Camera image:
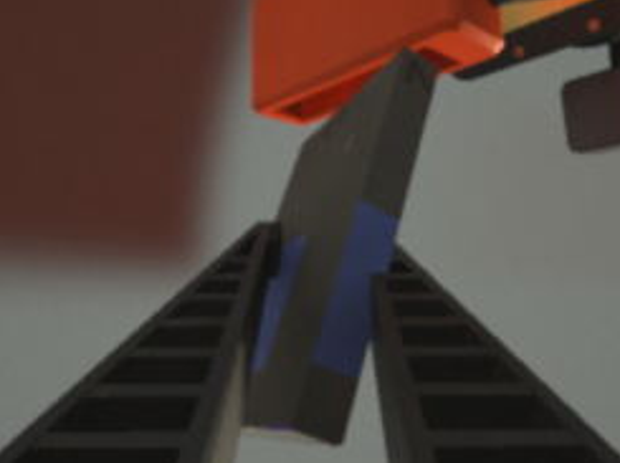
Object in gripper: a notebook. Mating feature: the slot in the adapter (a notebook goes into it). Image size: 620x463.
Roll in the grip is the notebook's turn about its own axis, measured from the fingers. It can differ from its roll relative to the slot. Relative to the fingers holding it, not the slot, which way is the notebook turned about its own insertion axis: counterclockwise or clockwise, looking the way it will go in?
Clockwise
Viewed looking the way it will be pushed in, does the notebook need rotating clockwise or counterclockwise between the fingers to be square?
counterclockwise
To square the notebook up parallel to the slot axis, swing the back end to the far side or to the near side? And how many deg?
18.6° to the far side
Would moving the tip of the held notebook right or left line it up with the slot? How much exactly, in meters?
0.0022 m left
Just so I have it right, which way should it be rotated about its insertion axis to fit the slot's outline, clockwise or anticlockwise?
Clockwise
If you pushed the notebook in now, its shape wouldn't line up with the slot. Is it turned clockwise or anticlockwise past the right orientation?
It's turned anticlockwise past it.
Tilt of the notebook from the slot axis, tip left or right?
right
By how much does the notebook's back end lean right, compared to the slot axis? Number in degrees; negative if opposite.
-15.5
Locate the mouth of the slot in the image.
[353, 91]
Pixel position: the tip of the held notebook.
[361, 109]
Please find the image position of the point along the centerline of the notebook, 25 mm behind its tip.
[338, 182]
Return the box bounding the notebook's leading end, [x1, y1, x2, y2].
[305, 45, 437, 155]
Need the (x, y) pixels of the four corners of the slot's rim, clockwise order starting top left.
[268, 114], [425, 48], [459, 63], [301, 122]
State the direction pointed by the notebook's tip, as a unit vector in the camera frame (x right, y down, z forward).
[0.28, -0.86, 0.43]
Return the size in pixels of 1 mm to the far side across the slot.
1.3
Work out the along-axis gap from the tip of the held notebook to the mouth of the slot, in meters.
0.0061
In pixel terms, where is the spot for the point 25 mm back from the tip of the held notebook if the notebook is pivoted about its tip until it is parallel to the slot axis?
[363, 195]
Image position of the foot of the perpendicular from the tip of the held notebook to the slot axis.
[354, 111]
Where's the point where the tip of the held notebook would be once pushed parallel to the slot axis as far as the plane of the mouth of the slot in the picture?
[361, 88]
